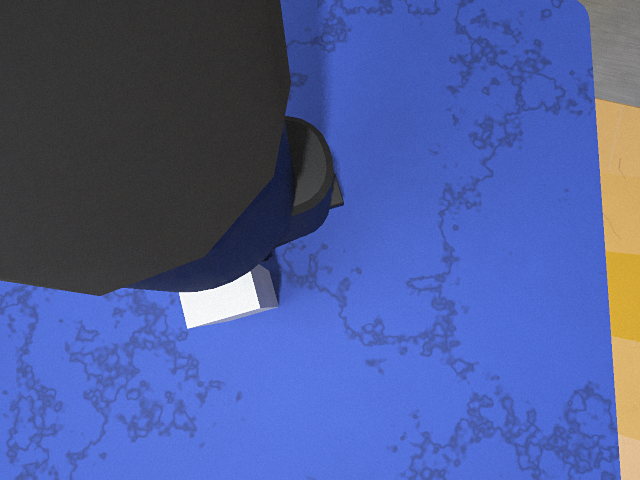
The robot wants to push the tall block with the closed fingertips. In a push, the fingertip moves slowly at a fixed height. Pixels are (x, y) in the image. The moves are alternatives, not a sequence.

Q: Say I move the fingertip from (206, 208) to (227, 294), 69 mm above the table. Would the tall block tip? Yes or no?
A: Yes

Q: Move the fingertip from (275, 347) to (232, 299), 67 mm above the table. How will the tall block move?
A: It starts to tip over.
